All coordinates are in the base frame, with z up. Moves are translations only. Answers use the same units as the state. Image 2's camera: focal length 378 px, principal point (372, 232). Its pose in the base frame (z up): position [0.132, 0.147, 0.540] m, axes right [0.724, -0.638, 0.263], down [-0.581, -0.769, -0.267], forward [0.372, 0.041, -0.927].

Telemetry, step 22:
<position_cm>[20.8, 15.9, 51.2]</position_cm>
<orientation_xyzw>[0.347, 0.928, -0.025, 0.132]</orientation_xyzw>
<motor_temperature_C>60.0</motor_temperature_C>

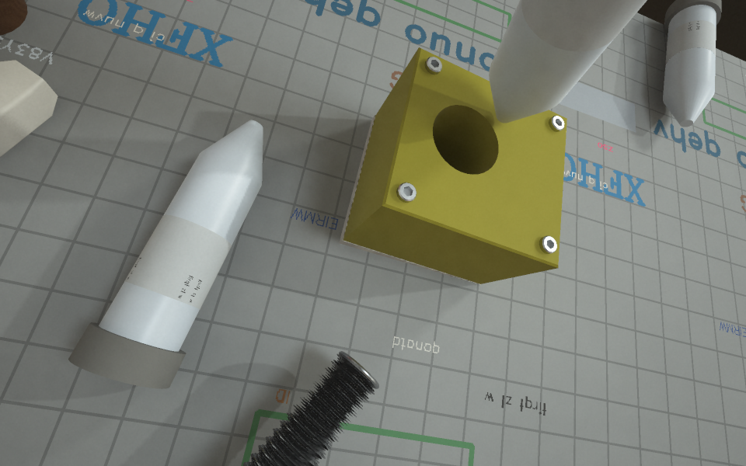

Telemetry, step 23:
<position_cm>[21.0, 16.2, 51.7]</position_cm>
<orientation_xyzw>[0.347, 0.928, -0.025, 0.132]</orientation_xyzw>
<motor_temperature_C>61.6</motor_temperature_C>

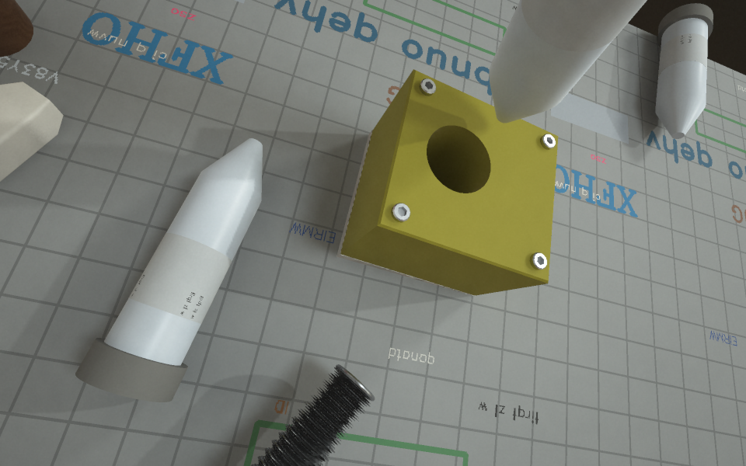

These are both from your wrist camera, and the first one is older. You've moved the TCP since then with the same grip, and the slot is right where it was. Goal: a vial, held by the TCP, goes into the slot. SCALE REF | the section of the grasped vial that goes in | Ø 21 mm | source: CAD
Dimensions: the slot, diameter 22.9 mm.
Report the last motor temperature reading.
61.6 C
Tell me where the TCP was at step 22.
[20.8, 15.9, 51.2]
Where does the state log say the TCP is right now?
[21.0, 16.2, 51.7]
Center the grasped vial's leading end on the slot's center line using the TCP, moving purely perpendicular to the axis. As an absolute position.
[19.2, 16.0, 51.8]
